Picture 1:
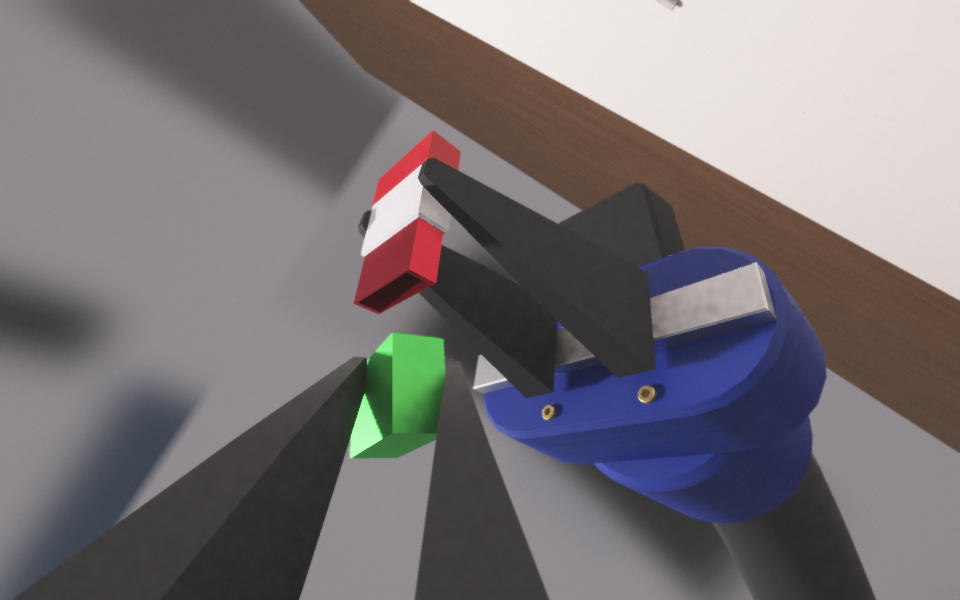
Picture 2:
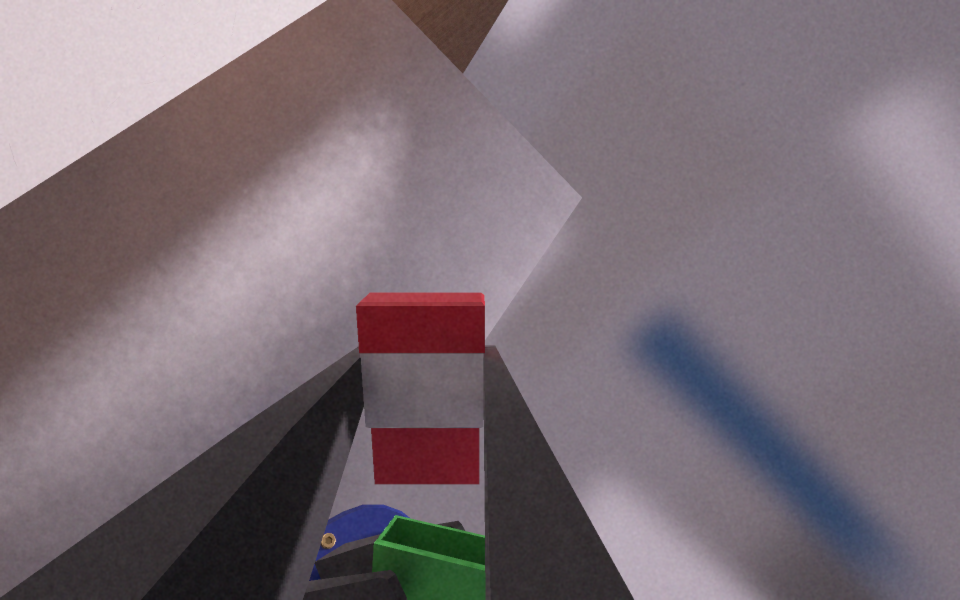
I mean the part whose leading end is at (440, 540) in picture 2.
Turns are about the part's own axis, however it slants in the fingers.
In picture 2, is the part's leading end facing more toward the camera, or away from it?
toward

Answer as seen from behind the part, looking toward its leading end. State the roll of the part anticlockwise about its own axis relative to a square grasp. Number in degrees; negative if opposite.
-27

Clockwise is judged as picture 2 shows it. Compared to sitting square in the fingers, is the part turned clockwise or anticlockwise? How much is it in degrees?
anticlockwise, 27°

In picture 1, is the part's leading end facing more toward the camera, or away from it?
away
